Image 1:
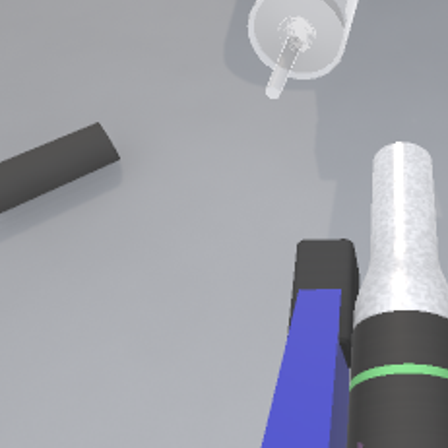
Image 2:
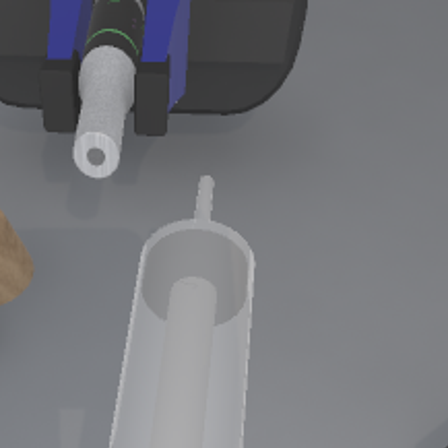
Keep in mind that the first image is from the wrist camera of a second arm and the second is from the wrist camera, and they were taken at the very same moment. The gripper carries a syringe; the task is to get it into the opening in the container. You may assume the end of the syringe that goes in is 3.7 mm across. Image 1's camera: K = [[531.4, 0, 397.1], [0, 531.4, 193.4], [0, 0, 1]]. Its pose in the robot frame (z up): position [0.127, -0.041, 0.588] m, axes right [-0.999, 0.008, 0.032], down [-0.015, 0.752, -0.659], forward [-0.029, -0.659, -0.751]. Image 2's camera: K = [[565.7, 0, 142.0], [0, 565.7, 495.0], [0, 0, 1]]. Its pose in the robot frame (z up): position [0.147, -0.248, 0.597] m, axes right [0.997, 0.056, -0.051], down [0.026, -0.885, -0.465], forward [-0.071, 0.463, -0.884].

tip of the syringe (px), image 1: (272, 93)
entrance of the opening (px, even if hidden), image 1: (402, 162)
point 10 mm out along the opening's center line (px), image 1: (401, 126)
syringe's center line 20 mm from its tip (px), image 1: (292, 45)
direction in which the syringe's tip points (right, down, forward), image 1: [-0.06, 0.68, -0.73]
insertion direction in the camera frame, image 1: [0.01, 0.76, -0.65]
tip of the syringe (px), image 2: (206, 181)
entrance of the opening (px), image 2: (96, 156)
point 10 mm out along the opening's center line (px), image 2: (91, 182)
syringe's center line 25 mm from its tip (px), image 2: (196, 268)
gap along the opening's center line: 15.6 mm
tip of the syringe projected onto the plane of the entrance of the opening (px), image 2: (206, 140)
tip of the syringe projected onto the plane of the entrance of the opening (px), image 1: (260, 146)
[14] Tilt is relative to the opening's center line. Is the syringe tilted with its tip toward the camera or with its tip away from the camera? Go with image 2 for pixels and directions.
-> It's tilted 6.8° with its tip toward the camera.
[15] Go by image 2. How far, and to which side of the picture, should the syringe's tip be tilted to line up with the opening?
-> 3.5° to the left
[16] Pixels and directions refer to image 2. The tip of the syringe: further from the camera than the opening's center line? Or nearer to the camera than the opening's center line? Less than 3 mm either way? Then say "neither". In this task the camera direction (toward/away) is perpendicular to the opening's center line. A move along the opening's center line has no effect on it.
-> nearer
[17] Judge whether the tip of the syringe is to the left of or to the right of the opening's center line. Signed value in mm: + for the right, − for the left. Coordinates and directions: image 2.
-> 25.9
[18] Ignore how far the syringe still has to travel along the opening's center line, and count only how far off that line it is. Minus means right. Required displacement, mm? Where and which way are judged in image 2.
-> 25.9 mm
